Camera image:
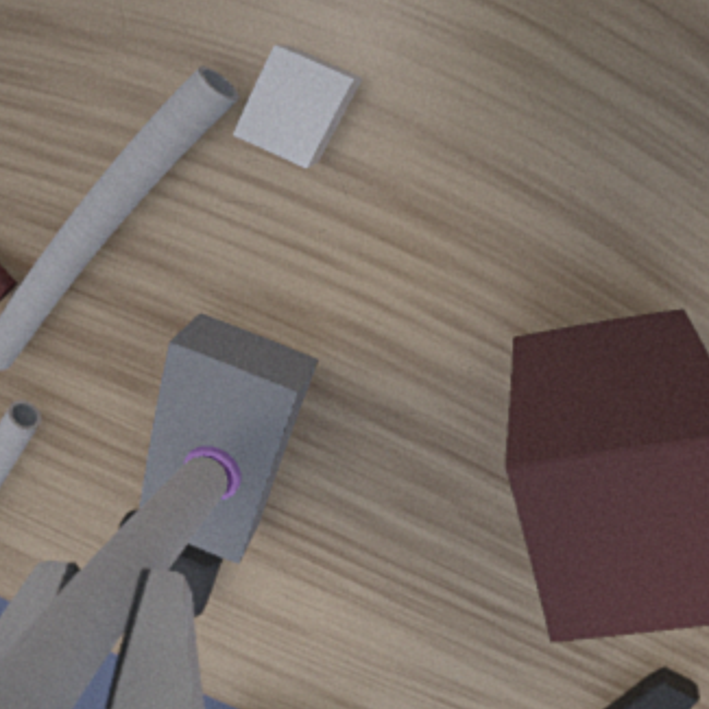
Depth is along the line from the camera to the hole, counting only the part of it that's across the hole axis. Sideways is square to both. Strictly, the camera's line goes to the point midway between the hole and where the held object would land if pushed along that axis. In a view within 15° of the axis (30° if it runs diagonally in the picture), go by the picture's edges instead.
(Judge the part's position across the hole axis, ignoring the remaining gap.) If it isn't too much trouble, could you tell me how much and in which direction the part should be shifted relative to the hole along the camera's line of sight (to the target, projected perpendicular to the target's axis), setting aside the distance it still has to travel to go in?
13.1 mm away from the camera

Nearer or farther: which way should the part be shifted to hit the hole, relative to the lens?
Farther

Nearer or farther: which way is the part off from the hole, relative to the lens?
Nearer

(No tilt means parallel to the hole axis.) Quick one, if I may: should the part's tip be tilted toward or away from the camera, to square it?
Toward

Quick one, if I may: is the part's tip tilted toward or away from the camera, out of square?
Away
